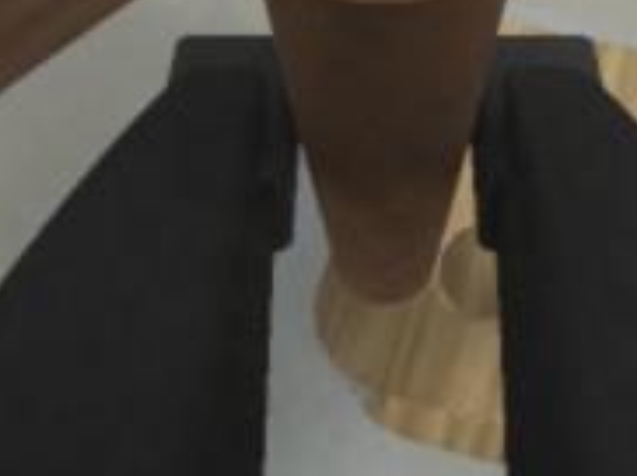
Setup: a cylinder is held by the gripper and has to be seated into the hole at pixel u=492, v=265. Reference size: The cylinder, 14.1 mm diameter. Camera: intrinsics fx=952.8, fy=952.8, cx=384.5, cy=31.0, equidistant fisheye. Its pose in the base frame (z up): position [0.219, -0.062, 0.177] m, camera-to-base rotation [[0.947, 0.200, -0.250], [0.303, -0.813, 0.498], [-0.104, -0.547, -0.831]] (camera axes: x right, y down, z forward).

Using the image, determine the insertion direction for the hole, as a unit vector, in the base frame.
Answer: [0.00, 0.00, -1.00]

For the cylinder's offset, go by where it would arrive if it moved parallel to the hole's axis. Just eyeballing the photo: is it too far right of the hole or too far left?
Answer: It's too far left.

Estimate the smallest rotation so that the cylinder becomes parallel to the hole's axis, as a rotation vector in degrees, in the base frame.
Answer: [-6, -8, 0]

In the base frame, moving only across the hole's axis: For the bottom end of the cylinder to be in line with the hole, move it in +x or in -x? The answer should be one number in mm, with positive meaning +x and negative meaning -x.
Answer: 14

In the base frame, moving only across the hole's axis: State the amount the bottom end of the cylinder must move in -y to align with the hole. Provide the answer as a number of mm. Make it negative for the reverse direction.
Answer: -5

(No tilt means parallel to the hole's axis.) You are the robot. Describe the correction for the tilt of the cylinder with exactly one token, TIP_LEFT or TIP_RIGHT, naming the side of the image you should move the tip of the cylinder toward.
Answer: TIP_RIGHT

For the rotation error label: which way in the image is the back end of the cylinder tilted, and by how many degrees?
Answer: Right, 5°

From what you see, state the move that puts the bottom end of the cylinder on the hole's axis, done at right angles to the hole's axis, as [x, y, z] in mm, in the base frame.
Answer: [13.9, 4.9, 0.0]

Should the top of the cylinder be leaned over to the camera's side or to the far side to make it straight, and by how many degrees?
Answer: To the far side, 9 degrees.

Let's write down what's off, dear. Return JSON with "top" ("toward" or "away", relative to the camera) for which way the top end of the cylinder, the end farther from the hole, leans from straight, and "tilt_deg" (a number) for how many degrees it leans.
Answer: {"top": "toward", "tilt_deg": 9}
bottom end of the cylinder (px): [384, 254]
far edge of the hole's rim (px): [484, 216]
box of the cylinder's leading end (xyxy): [333, 205, 436, 305]
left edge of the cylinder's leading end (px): [333, 261]
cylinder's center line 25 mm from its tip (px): [384, 211]
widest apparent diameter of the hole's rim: 109 px
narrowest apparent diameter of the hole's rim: 102 px
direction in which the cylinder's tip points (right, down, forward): [0.00, 0.42, 0.91]
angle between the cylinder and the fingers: 69 degrees
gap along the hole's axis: 8 mm
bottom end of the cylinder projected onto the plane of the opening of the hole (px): [390, 272]
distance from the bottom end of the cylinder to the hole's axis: 15 mm
